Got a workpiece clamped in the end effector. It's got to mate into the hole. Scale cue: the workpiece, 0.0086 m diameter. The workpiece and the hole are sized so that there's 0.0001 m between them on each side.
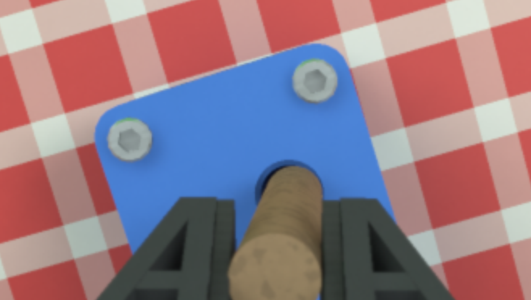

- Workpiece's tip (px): [294, 194]
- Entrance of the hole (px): [289, 194]
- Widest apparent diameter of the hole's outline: 57 px
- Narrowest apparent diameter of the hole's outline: 57 px
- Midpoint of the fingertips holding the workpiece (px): [278, 247]
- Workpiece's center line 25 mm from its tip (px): [289, 214]
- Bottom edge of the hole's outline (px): [289, 222]
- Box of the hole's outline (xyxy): [260, 165, 317, 222]
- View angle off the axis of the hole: 7.1°
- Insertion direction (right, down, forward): [0.00, -0.15, 0.99]
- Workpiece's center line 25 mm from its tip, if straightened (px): [295, 217]
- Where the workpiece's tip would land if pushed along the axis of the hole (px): [294, 193]
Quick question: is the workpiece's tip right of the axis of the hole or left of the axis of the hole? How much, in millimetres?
Right, 0.8 mm
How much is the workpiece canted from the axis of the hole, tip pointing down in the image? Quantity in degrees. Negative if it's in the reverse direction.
0.9
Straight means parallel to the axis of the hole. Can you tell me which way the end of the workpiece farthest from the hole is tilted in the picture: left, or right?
Left
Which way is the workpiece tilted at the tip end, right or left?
Right
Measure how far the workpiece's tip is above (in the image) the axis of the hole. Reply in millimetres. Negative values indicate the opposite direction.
0.1
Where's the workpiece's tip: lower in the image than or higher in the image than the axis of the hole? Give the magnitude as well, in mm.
Higher, 0.1 mm
